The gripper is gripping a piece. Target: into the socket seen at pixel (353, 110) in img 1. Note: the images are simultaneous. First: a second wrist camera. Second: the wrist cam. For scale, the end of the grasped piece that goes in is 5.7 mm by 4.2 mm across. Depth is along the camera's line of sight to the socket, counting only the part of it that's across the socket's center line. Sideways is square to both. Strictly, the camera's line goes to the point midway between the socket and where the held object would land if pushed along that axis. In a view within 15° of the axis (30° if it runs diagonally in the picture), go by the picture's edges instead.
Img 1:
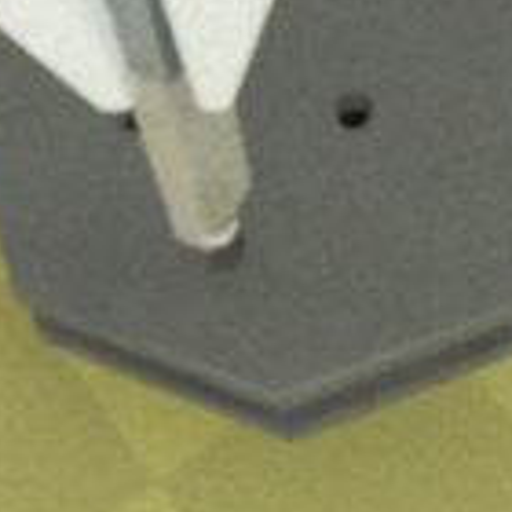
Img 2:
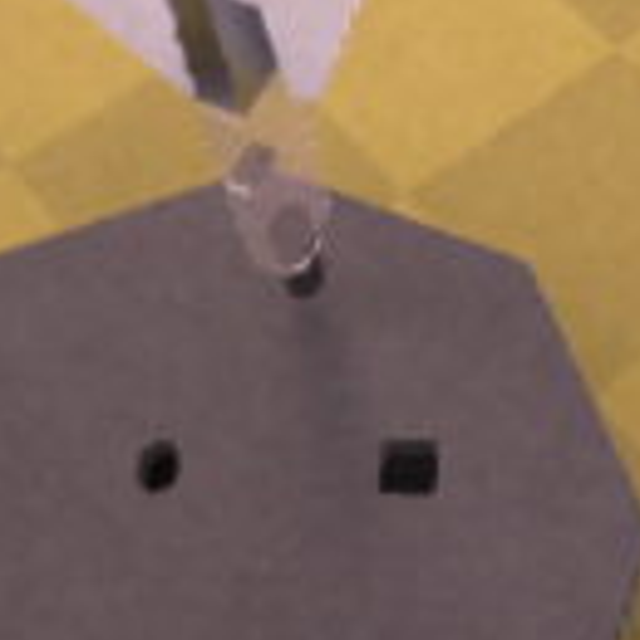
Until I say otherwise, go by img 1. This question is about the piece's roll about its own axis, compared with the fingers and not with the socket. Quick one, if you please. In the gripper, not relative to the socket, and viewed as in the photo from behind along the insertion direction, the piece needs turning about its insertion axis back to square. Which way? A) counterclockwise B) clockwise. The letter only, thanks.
A

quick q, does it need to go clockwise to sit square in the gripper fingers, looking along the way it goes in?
no

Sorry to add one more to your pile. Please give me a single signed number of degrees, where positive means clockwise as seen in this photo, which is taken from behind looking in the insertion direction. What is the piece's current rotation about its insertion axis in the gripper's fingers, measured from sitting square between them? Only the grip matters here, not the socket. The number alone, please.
24

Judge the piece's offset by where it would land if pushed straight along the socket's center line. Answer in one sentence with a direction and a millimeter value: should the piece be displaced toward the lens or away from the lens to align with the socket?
It should be displaced 20 mm away from the lens.

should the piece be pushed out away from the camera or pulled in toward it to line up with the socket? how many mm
pushed out away from the camera, 20 mm

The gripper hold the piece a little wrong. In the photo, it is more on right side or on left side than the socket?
Left side

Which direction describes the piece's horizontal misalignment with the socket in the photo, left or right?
Left

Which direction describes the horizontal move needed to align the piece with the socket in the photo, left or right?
Right

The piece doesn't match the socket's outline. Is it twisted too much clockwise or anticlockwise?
clockwise
